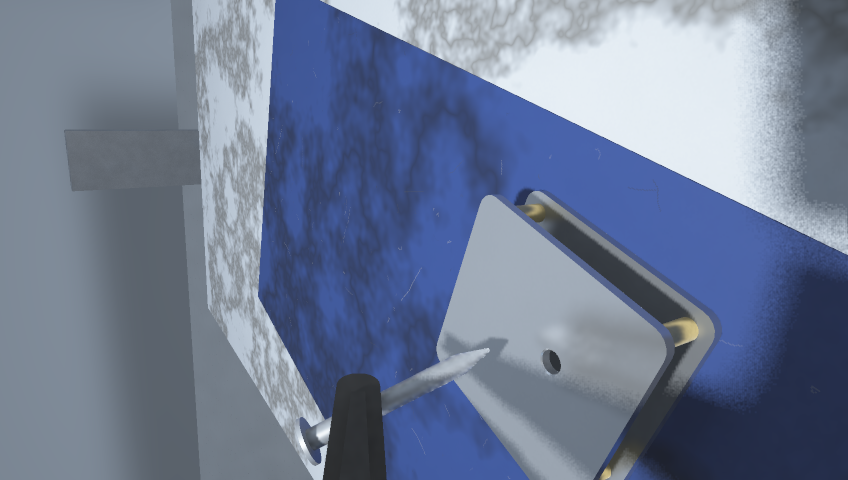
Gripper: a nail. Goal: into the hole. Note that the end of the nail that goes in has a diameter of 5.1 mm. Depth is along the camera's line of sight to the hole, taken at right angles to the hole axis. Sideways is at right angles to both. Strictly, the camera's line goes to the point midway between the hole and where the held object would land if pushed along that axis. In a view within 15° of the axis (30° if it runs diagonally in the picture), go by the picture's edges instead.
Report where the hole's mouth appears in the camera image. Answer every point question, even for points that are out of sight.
(550, 362)

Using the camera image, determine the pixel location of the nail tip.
(489, 349)

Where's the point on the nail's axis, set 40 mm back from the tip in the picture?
(334, 427)

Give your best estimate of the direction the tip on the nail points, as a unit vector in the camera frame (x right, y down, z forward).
[0.90, -0.43, 0.09]

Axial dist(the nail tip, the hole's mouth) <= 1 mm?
no

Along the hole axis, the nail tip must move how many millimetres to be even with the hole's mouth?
8.3 mm

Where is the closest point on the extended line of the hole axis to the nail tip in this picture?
(523, 371)

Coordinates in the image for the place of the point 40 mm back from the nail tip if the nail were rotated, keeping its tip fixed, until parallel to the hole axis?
(332, 394)

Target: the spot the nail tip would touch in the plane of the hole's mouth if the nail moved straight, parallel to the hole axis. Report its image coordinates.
(515, 341)

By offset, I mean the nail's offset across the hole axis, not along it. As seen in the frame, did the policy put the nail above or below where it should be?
Above

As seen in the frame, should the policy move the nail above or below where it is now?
Below

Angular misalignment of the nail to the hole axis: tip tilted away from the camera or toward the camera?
toward

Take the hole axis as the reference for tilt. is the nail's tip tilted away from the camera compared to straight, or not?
no

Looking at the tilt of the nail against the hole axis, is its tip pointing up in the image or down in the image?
up

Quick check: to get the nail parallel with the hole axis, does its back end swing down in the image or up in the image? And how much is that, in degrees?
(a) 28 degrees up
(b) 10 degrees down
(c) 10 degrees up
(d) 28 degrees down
c

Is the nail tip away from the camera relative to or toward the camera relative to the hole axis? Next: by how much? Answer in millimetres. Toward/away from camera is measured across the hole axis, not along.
away, 9.5 mm

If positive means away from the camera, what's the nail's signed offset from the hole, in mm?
+9.5 mm
